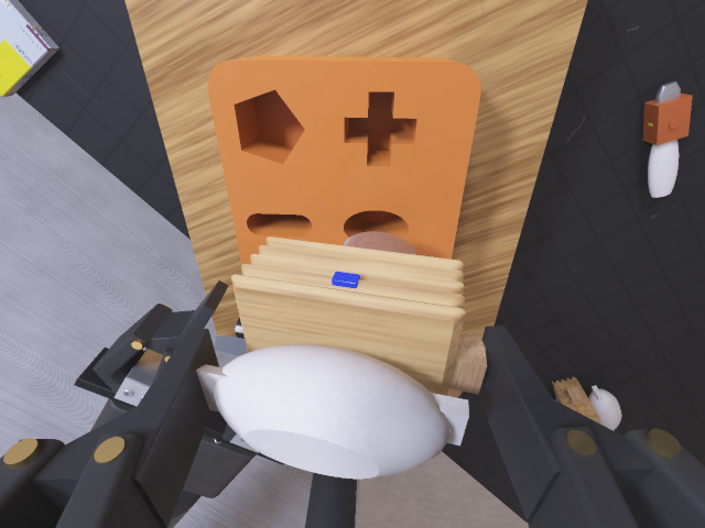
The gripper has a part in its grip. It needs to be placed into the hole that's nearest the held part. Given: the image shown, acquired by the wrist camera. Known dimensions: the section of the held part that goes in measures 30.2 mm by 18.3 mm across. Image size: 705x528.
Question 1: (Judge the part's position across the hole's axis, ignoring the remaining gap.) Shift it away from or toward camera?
Away
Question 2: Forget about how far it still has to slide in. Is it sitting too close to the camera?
Yes
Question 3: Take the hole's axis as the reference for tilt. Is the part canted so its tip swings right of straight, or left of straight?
Right
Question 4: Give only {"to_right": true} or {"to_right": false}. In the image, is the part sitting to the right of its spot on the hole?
{"to_right": true}
